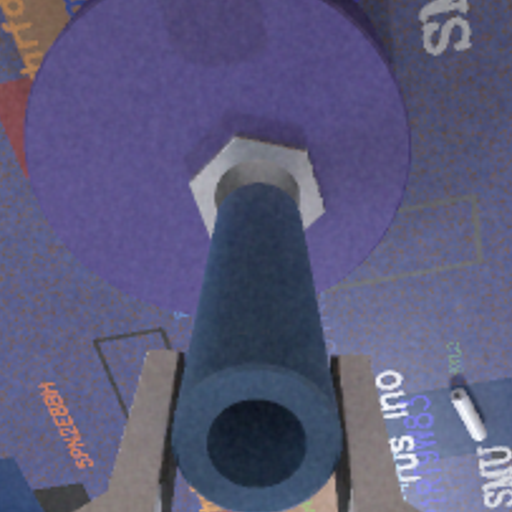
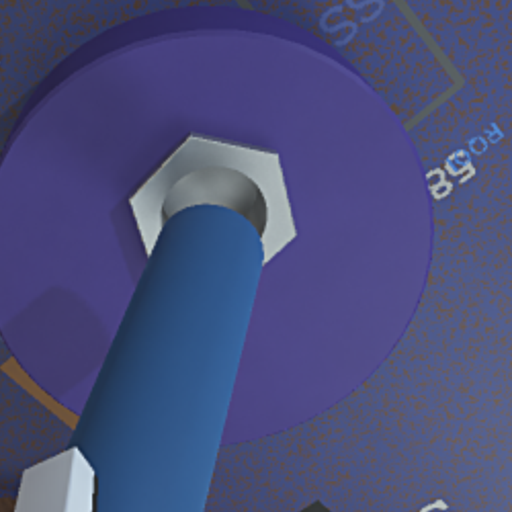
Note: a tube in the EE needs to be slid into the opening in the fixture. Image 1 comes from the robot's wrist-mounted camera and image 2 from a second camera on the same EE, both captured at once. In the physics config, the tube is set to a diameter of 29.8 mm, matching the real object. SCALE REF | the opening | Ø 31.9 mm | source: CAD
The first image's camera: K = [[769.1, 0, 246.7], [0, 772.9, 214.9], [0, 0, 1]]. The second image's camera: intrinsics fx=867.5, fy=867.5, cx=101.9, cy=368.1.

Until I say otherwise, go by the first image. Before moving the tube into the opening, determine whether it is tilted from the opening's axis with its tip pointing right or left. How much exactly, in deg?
0°
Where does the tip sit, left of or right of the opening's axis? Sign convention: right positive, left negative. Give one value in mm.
0.7
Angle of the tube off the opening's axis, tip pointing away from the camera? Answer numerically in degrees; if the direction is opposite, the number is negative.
15
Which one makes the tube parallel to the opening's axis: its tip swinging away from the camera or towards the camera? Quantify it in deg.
towards, 15°
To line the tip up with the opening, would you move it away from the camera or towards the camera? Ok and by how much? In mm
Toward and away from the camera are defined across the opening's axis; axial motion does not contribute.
away, 2.6 mm
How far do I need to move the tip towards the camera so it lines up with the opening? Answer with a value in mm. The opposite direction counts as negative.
-2.6
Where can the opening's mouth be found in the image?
(257, 198)
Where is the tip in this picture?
(258, 225)
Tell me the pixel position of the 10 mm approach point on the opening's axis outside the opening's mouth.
(257, 212)
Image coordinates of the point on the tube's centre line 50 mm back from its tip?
(258, 276)
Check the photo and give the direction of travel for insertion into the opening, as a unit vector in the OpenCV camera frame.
[0.03, -0.51, 0.86]
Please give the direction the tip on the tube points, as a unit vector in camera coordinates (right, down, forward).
[0.02, -0.27, 0.96]
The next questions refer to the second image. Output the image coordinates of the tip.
(209, 252)
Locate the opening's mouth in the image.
(213, 218)
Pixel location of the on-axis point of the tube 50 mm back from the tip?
(173, 361)
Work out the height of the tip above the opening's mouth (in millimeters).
23.4 mm
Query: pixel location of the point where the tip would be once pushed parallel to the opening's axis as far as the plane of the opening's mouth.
(204, 220)
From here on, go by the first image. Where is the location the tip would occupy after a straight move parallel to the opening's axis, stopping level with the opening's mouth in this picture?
(259, 192)
